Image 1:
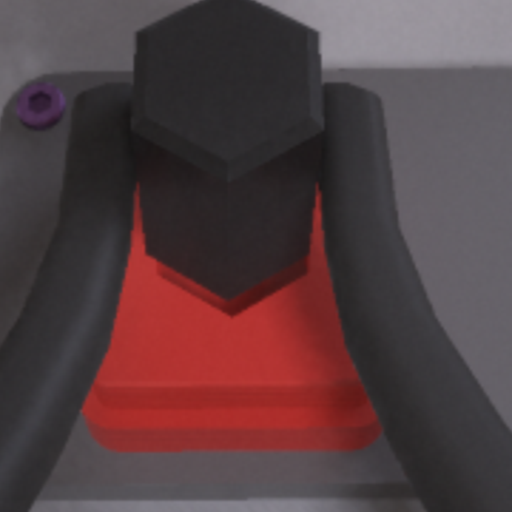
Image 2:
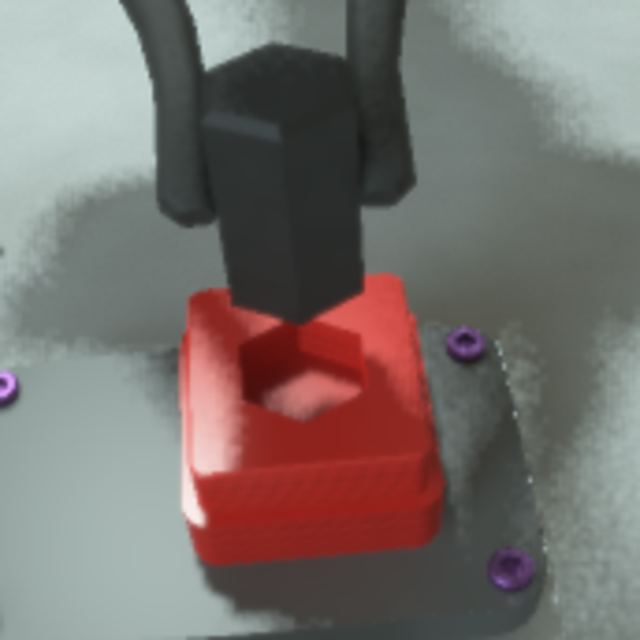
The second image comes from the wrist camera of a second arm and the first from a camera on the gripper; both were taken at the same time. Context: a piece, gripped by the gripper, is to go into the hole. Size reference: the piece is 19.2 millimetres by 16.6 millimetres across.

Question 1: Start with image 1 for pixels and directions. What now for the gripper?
Move the piece 3.4 mm to the far side. Then guide it straight in.
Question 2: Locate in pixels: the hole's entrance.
x=232, y=230
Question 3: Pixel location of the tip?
x=227, y=213
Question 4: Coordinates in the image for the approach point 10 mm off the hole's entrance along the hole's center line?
x=230, y=194
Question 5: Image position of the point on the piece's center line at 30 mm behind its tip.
x=227, y=76
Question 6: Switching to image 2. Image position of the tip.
x=296, y=278
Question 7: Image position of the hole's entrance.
x=301, y=365
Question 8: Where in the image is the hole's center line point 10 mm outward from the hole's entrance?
x=297, y=313
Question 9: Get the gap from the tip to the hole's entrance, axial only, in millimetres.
12.9 mm
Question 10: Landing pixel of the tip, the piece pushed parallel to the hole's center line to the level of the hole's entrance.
x=302, y=347
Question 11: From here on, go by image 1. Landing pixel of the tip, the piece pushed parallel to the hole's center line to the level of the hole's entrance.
x=230, y=260
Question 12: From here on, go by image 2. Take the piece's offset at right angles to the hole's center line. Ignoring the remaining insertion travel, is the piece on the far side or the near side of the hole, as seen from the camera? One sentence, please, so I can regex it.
It is on the far side.
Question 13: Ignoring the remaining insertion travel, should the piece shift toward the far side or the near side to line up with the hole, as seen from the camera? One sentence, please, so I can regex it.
It should shift toward the near side.
